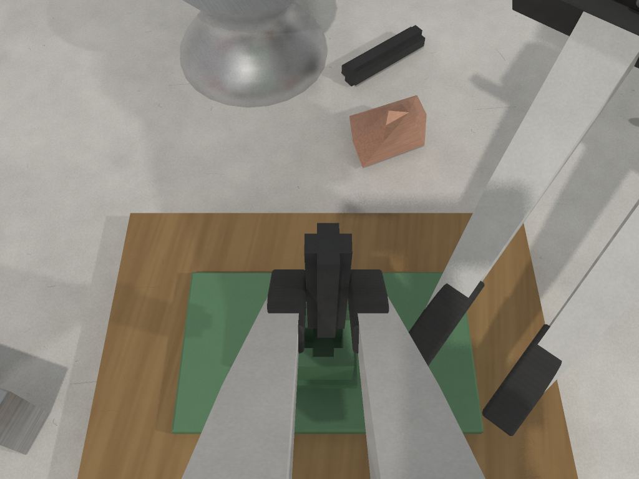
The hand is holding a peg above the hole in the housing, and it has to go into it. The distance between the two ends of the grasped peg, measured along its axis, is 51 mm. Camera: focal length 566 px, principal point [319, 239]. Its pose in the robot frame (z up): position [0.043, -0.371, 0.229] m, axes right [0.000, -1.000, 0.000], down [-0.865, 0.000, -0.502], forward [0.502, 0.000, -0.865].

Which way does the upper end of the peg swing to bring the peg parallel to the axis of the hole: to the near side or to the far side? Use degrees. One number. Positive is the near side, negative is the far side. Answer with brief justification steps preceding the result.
If it were straight, the peg would be seen about 22° from end-on
It's seen about 22° from end-on
Its upper end leans 22 - 22 = 0°
=> 0
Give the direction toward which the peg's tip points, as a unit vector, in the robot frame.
[-0.01, 0.00, -1.00]
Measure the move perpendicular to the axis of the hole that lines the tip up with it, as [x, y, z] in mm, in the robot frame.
[0.0, 0.7, 0.0]
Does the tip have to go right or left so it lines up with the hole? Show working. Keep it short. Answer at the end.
Tip at [326, 320], hole at [323, 337]
Gap along the axis ≈ 16.0 mm
Pushed straight in, it lands at [325, 337]
Its miss has a component of 2.0 px right
Scale that way ≈ 2.8 px/mm
Offset = 2.0 / 2.8 = 0.7 mm
=> Left
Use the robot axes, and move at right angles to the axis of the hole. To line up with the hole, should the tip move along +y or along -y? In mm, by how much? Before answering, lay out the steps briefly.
Move right ≈ -0.7 mm, along [-0.03, -1.00, 0.00]
Move to the far side ≈ -0.1 mm, along [1.00, -0.03, 0.00]
y: -0.7 × -1.0 + -0.1 × -0.03 = 0.7 mm
=> +y, 0.7 mm
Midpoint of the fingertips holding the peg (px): [326, 280]
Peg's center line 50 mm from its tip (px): [328, 245]
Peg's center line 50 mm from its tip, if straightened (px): [328, 246]
